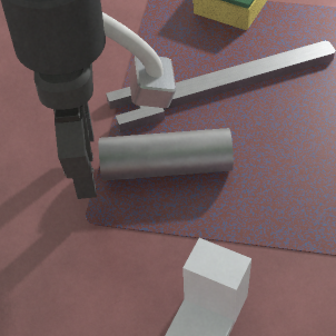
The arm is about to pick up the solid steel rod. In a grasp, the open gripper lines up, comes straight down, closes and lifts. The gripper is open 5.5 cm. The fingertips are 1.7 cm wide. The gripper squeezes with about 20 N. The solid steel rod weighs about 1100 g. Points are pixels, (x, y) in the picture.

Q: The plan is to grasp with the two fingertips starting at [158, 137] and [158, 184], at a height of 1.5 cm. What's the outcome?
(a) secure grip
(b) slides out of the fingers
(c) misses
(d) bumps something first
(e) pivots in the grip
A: a
